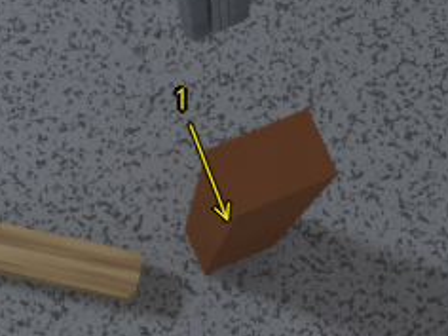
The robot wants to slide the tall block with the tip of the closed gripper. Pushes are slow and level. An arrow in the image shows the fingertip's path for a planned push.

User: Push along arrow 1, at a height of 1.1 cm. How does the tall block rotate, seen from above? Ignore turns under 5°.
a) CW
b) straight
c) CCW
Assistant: b
